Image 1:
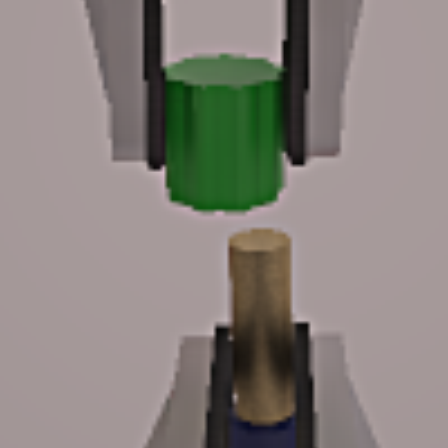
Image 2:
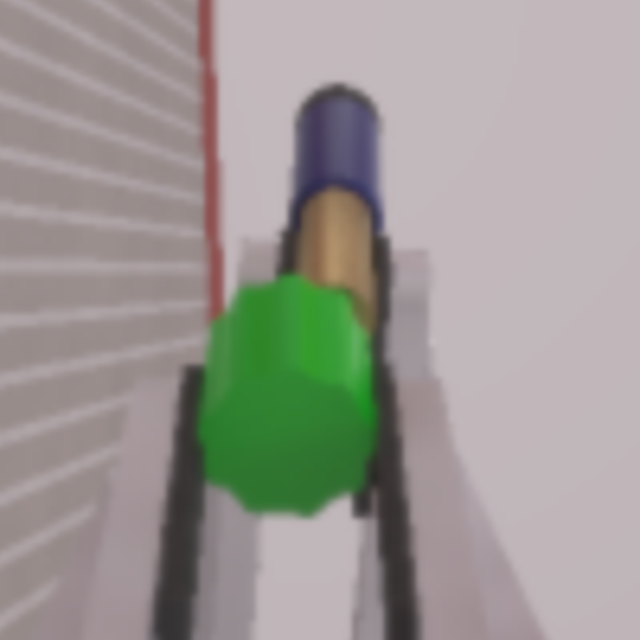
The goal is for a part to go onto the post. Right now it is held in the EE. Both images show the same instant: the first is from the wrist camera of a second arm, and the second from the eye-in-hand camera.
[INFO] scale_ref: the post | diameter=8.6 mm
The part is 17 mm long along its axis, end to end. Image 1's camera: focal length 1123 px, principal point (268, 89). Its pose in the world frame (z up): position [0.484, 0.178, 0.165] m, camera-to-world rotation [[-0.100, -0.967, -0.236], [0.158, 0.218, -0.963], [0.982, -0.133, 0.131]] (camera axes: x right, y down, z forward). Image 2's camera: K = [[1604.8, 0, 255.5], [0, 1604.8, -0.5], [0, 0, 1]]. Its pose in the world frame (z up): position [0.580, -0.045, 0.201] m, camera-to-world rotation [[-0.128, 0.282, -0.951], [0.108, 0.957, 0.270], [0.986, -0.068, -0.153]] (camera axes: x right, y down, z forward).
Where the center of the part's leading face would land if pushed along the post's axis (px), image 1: (226, 239)
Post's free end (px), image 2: (333, 321)
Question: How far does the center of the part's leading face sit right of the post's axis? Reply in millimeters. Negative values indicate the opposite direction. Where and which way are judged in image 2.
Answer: -4.6
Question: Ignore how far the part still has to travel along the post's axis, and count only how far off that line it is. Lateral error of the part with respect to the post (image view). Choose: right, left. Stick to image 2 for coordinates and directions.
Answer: Left
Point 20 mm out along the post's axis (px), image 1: (254, 98)
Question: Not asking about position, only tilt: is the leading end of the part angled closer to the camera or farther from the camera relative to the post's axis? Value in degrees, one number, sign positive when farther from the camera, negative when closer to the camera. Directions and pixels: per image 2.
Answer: -3
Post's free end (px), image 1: (259, 239)
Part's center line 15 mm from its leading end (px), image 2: (286, 431)
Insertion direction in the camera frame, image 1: [0.03, 0.97, 0.23]
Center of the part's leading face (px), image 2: (287, 344)
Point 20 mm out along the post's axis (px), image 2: (331, 422)
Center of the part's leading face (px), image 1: (224, 191)
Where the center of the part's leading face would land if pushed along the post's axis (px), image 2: (290, 313)
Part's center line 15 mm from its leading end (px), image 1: (223, 85)
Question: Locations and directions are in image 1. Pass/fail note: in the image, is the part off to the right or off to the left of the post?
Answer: Off to the left
